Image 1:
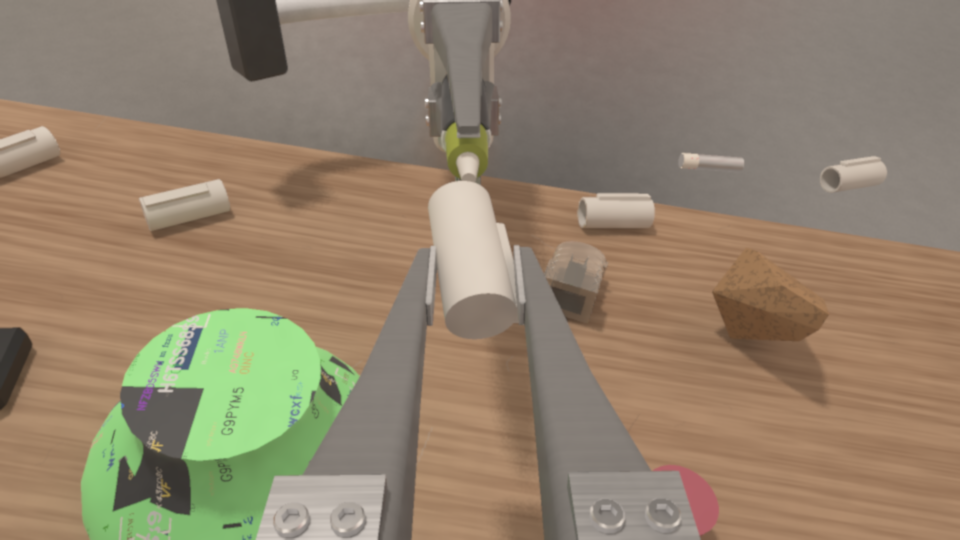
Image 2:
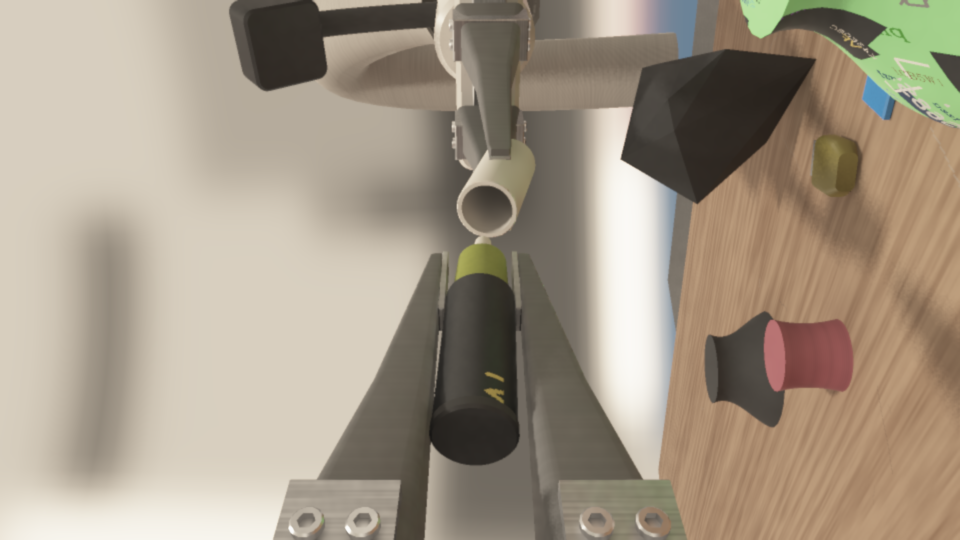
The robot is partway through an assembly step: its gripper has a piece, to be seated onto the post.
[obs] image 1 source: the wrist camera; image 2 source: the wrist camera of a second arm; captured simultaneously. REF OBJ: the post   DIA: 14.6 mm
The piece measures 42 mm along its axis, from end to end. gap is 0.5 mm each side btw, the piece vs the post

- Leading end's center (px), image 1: (459, 204)
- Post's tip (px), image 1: (468, 179)
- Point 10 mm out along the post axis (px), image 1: (469, 196)
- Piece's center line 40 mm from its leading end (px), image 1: (480, 310)
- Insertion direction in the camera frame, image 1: [-0.04, -0.62, 0.79]
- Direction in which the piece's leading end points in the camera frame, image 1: [-0.15, -0.73, 0.66]
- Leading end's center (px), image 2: (486, 209)
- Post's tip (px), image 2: (483, 242)
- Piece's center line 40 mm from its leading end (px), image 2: (508, 166)
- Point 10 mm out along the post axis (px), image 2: (483, 224)
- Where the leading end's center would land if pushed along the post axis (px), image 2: (485, 232)
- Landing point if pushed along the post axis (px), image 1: (458, 181)
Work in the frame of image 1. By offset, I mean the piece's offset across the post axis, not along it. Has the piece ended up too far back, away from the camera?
Yes
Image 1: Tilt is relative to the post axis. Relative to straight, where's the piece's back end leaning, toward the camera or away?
It's leaning away from the camera.
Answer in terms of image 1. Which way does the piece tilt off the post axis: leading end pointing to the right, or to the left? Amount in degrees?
Left, 6 deg
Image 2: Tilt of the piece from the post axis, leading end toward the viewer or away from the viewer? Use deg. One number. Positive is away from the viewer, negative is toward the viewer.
-6
